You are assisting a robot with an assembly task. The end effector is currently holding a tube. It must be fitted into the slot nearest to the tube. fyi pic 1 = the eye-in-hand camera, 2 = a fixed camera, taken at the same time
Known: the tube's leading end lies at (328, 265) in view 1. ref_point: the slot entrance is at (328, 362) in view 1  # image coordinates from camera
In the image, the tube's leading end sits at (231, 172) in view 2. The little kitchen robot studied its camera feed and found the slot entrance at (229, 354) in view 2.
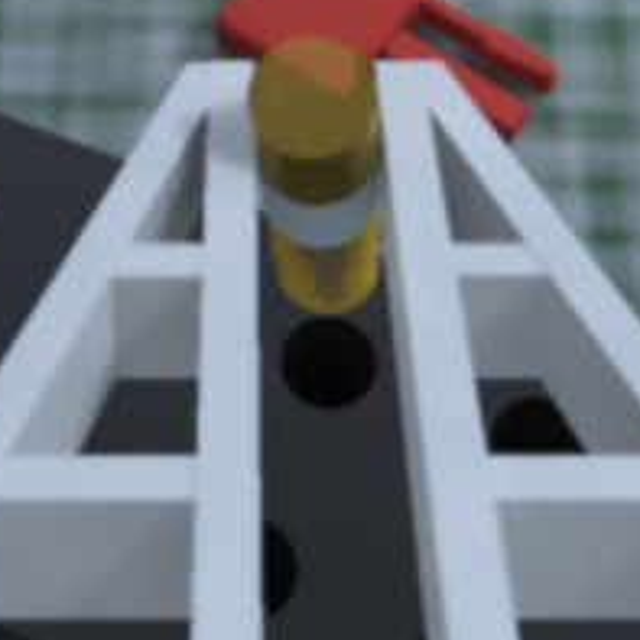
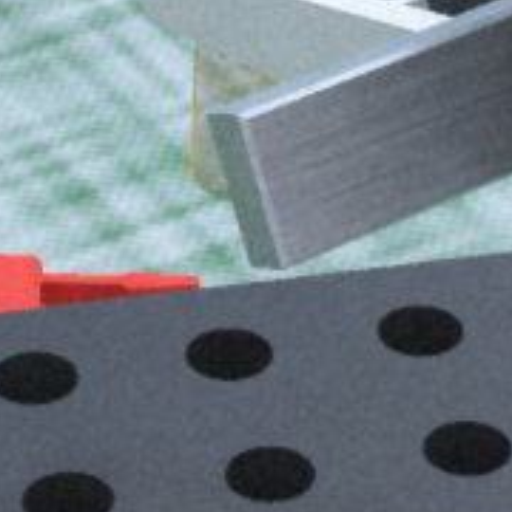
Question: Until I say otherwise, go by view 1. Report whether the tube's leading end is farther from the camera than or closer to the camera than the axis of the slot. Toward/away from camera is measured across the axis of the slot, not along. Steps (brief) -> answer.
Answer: View 1: tip at (328, 265), slot at (328, 362)
View 2: tip at (231, 172), slot at (229, 354)
Let g be the gap along the axis, d the offset away from view 1's camera, and s the offset to the right in view 1
s ≈ -1.1 mm
In view 1 it looks 8.4 mm out along the axis: 0.4 g + 0.92 d + 0.01 s = 8.4
In view 2 it looks 20.1 mm out along the axis: 0.8 g + 0.54 d + 0.26 s = 20.1
Solving: g = 27.3 mm, d = -2.7 mm
Final answer: Closer
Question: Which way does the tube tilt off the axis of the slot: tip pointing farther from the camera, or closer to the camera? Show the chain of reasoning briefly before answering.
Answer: If it were straight, the tube would be seen about 26° from end-on
It's seen about 16° from end-on
Its top leans 26 - 16 = 10° closer to the camera, so its tip points farther from the camera
Final answer: Farther
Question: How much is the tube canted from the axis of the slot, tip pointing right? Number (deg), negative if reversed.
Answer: 3
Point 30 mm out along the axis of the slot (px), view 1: (344, 227)
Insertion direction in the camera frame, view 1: [0.00, 0.62, 0.78]
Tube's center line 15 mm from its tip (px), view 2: (236, 75)
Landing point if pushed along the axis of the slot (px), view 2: (230, 369)
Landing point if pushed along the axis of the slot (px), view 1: (315, 385)
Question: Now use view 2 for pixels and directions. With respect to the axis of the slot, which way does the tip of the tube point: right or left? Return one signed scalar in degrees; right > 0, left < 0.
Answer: -2
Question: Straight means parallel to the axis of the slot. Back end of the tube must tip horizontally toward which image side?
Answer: Left
